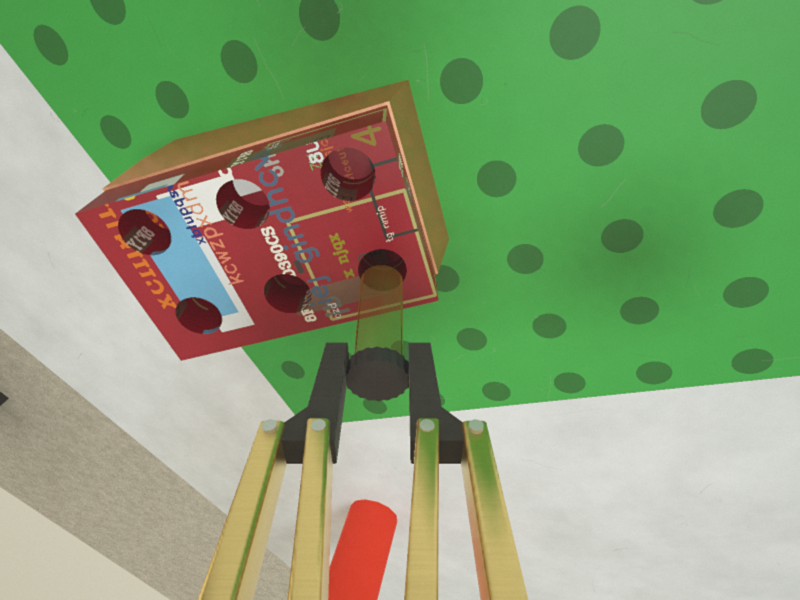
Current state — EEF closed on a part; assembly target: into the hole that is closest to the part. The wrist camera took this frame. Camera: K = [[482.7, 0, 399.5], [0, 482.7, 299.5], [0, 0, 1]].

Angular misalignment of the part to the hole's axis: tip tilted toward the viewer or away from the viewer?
Toward
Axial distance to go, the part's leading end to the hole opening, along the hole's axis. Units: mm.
6.0 mm
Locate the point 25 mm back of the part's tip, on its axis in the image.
[380, 317]
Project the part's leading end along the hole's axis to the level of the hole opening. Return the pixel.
[382, 273]
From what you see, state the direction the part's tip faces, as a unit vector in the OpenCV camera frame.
[0.00, -0.67, 0.74]
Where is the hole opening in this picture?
[382, 270]
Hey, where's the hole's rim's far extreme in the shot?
[381, 290]
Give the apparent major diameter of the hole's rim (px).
49 px
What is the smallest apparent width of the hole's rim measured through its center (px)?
42 px
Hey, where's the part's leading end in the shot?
[381, 280]
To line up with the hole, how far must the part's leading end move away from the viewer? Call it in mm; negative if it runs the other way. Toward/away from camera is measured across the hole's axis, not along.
-1.7
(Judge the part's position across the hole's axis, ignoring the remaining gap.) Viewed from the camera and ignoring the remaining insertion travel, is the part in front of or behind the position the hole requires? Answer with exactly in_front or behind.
behind
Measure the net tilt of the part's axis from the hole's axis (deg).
7 degrees
